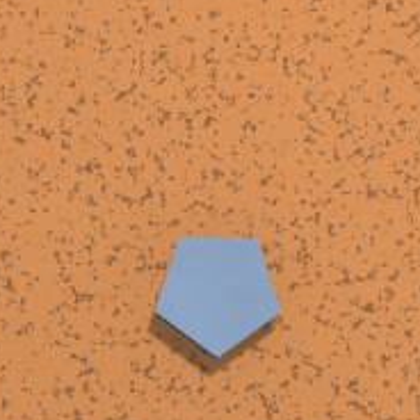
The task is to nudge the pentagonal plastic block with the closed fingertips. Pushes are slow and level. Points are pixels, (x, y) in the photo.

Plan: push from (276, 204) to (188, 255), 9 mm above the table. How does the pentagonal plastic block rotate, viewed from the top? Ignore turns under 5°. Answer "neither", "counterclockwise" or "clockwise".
counterclockwise
